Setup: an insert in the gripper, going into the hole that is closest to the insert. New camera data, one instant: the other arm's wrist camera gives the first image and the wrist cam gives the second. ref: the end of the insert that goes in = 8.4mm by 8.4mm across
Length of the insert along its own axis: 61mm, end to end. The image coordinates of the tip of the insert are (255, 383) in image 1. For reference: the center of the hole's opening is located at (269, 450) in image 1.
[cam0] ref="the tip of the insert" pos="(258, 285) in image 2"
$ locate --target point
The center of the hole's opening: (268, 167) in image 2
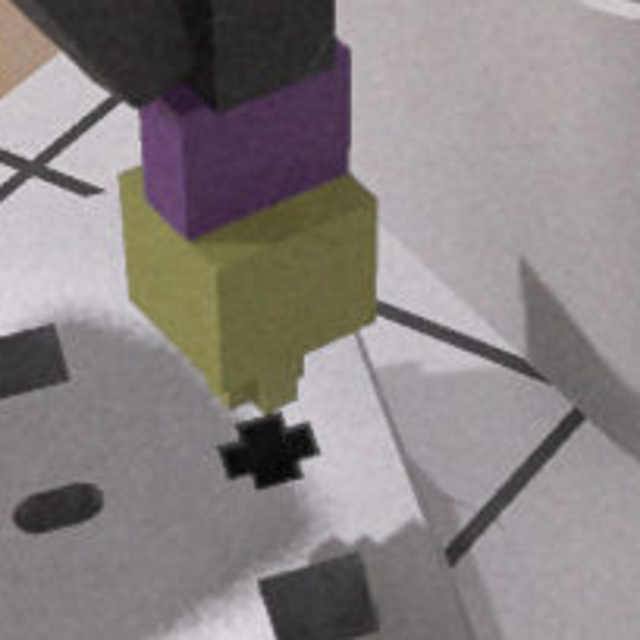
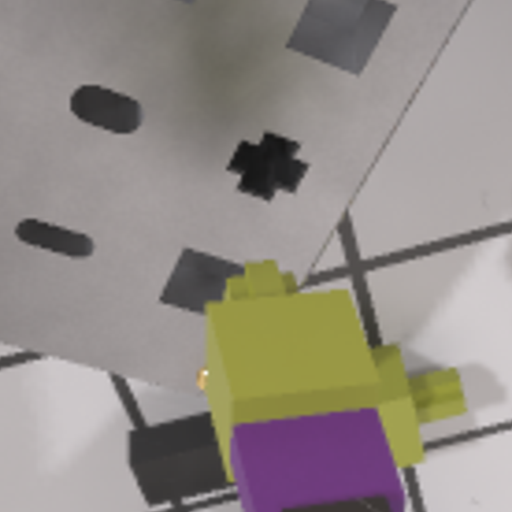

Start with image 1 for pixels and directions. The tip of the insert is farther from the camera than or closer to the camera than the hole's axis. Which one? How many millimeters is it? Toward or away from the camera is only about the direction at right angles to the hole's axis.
Closer, 5.8 mm
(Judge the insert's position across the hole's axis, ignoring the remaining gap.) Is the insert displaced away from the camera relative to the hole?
No
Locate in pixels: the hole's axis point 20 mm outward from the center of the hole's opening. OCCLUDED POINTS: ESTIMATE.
(232, 309)
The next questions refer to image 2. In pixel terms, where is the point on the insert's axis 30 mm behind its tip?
(315, 477)
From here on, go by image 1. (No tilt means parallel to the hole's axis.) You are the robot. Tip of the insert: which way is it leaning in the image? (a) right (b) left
b
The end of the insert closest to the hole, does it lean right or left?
It leans left.
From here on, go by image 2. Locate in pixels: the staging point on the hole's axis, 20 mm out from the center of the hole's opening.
(280, 273)
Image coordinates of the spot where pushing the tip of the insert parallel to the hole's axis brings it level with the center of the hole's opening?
(250, 202)
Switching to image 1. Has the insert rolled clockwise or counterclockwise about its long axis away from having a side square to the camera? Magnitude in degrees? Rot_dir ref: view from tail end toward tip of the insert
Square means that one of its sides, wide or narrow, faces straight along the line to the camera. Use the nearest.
Counterclockwise, 34 deg
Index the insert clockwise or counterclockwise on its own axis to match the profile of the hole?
Clockwise
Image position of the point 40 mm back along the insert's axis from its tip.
(244, 29)
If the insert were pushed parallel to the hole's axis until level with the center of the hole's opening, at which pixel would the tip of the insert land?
(284, 492)
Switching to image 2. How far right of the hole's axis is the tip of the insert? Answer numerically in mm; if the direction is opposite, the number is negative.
-2.8
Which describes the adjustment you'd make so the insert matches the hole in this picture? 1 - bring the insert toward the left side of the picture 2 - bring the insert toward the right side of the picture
2
